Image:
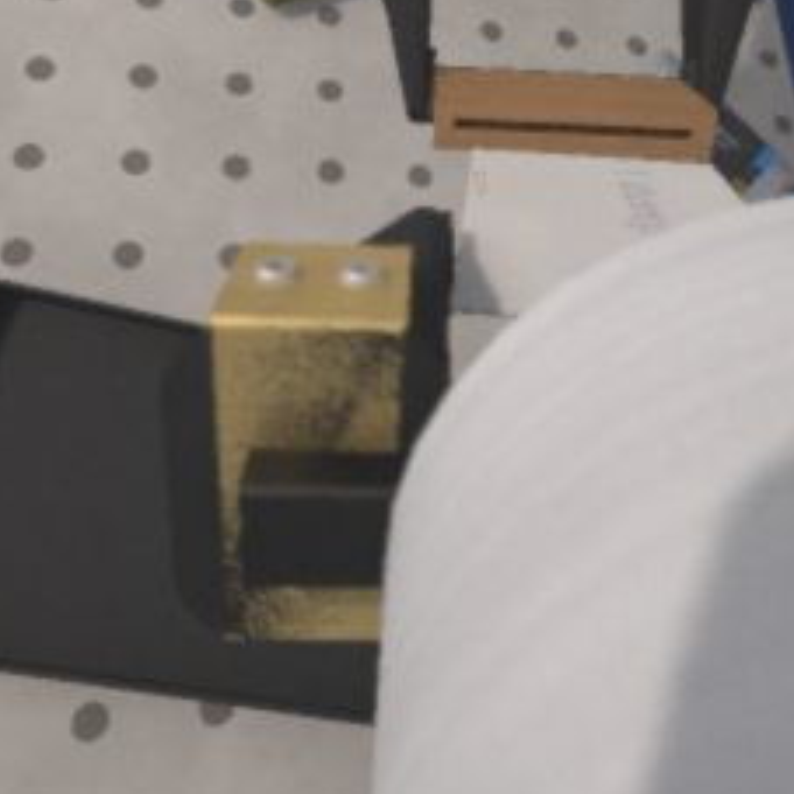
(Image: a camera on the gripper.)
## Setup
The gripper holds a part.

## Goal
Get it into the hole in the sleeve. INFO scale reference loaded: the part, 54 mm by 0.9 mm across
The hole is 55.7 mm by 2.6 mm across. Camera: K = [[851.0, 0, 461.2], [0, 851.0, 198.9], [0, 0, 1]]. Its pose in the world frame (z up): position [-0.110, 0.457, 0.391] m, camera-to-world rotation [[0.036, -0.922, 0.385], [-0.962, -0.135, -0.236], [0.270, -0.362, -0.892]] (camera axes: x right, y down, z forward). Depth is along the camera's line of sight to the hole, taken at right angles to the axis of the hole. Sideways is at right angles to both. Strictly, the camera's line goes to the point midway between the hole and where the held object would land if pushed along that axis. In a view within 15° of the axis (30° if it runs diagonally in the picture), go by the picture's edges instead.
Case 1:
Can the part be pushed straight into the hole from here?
No. Swing the part's rear end 2.2 degrees to the right and 4.2 degrees away from the viewer, pivoting on its tip. Shift the part 6.1 mm toward the viewer. Then guide it straight in.

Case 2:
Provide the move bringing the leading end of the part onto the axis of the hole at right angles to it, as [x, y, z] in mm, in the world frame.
[3.6, 4.2, 2.5]

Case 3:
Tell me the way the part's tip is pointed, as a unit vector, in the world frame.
[0.65, -0.23, -0.73]

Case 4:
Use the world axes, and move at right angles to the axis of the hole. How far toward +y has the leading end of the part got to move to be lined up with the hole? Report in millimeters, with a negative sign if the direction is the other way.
4.2

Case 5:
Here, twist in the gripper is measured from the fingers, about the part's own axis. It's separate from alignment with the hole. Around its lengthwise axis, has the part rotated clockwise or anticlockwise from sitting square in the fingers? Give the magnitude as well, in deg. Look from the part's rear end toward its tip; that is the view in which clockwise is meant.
Clockwise, 0.1 degrees
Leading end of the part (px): (591, 158)
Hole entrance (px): (574, 130)
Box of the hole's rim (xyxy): [454, 119, 693, 141]
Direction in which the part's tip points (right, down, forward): [0.05, -0.30, 0.95]
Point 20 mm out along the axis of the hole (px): (588, 155)

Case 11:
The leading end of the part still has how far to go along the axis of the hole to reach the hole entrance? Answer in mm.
Unclear at this size: probably 0 to 14 mm. A closer look would settle it.
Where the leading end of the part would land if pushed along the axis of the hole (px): (587, 151)
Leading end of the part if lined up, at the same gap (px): (578, 136)
